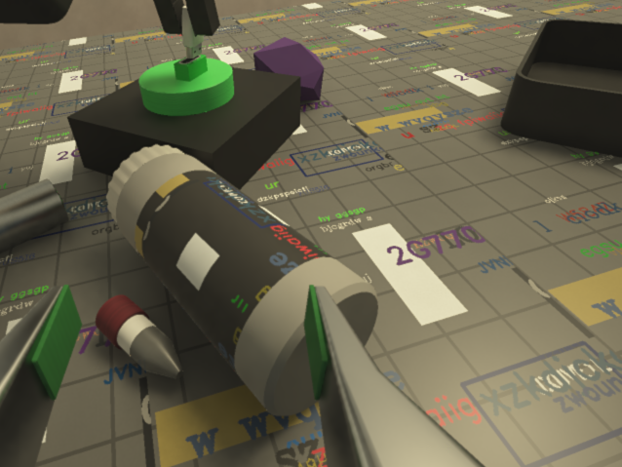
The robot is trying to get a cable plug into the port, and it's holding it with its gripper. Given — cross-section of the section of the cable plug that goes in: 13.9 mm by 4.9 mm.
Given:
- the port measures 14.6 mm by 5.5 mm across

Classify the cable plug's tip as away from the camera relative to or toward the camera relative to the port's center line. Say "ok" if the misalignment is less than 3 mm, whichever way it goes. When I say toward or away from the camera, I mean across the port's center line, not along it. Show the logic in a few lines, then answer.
Tip at (194, 55), port at (189, 59)
Gap along the axis ≈ 0.4 mm
Pushed straight in, it lands at (194, 55)
Its miss has a component of 2.7 px away from the camera
Scale that way ≈ 0.52 px/mm
Offset = 2.7 / 0.52 = 5.2 mm
So: Away

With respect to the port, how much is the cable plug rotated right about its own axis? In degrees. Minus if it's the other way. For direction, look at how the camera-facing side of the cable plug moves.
7
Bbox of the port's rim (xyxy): [180, 55, 198, 63]
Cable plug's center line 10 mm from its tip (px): (193, 39)
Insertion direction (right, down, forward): [0.08, 0.82, 0.57]
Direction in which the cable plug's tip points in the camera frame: [-0.02, 0.81, 0.59]
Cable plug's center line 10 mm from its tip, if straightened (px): (191, 39)
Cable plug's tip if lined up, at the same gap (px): (189, 58)
